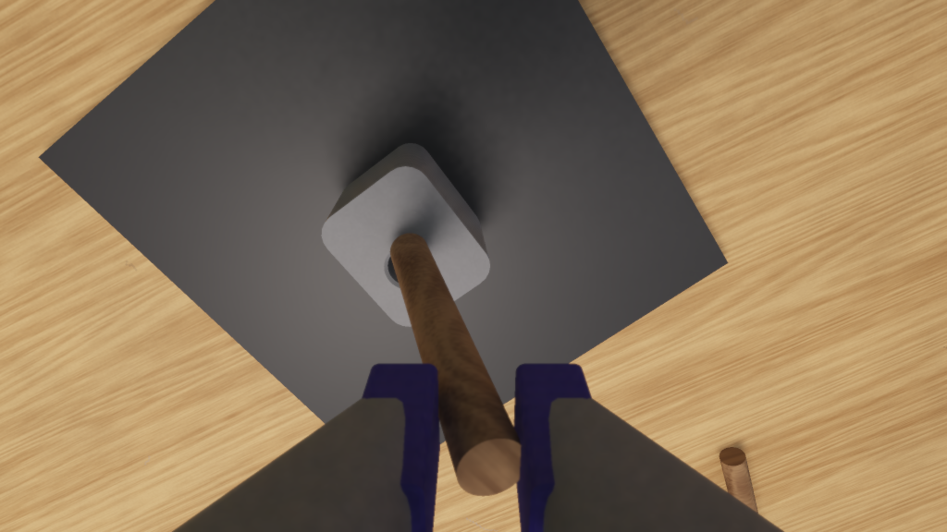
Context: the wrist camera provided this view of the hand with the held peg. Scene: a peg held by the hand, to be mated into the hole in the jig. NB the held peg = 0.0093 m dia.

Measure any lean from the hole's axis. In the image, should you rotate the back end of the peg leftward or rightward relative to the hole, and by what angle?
Leftward, 10°
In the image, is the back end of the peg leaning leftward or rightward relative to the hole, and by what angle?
Rightward, 10°
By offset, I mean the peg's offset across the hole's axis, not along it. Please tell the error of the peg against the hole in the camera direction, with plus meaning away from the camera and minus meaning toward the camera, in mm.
-5.3 mm
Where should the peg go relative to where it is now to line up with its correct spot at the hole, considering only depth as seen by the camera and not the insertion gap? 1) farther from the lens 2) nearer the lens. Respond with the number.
1
